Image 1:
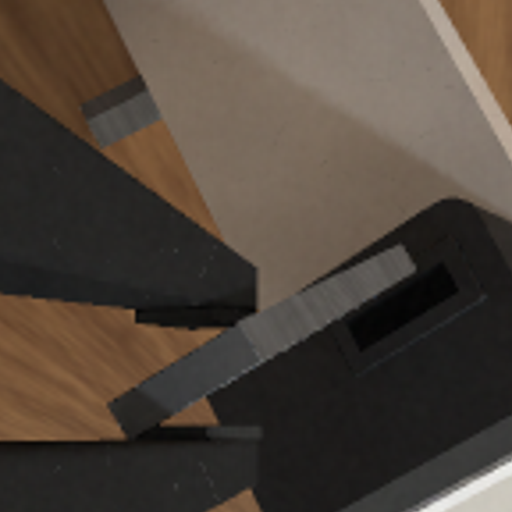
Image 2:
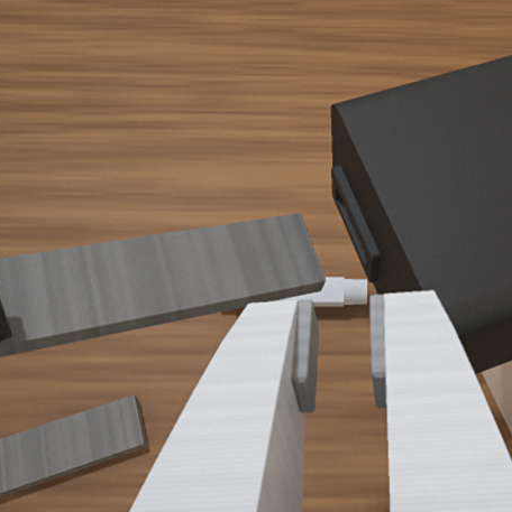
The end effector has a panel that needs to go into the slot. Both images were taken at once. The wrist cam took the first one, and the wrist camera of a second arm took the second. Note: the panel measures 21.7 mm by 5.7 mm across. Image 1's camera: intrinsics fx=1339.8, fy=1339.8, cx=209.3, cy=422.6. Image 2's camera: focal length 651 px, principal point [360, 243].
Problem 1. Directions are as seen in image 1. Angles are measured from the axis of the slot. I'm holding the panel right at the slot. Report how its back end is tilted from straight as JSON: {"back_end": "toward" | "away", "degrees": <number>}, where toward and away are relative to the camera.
{"back_end": "toward", "degrees": 11}
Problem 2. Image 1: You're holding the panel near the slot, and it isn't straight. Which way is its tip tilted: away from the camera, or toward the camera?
away
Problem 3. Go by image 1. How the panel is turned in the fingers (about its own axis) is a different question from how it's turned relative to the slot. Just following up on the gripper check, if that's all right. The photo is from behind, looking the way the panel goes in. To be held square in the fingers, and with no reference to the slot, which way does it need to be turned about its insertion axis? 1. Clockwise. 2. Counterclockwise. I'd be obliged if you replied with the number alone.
1
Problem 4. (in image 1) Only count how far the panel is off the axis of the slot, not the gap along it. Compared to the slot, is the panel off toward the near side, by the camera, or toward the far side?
Toward the far side, 4 mm.
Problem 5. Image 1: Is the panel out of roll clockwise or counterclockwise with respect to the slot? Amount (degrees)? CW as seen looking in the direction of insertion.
1 deg clockwise
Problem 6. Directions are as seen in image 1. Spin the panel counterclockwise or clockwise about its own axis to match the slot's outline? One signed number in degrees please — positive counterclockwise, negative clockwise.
+1
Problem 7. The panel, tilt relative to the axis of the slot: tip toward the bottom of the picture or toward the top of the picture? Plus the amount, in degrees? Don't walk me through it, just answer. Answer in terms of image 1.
11 deg up
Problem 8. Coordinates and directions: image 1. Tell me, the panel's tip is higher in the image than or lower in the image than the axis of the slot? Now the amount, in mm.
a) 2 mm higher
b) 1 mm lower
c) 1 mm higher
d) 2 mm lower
a
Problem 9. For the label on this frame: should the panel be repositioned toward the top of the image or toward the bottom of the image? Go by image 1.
Bottom
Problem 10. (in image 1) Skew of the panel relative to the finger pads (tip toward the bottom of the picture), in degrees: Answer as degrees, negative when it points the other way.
-13
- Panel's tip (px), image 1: [360, 286]
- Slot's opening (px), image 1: [401, 307]
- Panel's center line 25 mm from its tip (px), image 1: [323, 306]
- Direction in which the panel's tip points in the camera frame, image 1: [0.35, -0.23, 0.91]
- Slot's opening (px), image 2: [350, 225]
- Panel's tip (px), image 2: [311, 251]
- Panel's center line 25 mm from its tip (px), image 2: [219, 267]
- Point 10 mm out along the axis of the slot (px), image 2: [314, 236]
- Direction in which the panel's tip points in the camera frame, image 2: [0.90, -0.16, 0.41]
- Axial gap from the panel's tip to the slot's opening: 12 mm
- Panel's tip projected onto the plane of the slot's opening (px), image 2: [352, 238]
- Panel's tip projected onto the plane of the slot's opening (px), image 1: [383, 292]
